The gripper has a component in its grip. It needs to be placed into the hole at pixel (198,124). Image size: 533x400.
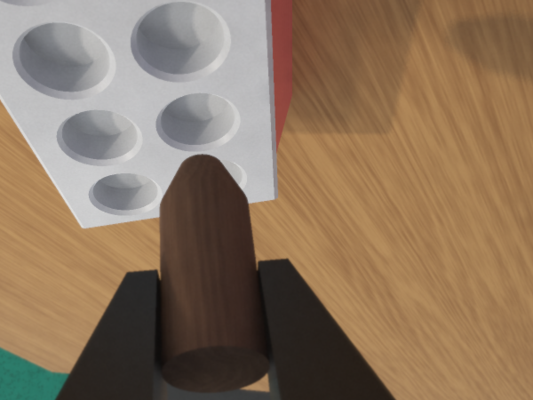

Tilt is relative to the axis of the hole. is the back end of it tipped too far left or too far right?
left
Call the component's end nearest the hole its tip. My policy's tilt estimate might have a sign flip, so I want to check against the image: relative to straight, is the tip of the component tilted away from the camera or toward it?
The tip is tilted away from the camera.
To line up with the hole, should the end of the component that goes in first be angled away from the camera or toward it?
toward
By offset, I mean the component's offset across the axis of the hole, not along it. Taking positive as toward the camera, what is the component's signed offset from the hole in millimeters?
+16 mm
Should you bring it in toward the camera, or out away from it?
Out away from it
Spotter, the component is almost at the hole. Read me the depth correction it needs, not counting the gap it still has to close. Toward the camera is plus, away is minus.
-16 mm
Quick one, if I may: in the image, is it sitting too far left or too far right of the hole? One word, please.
left
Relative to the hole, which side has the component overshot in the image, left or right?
Left
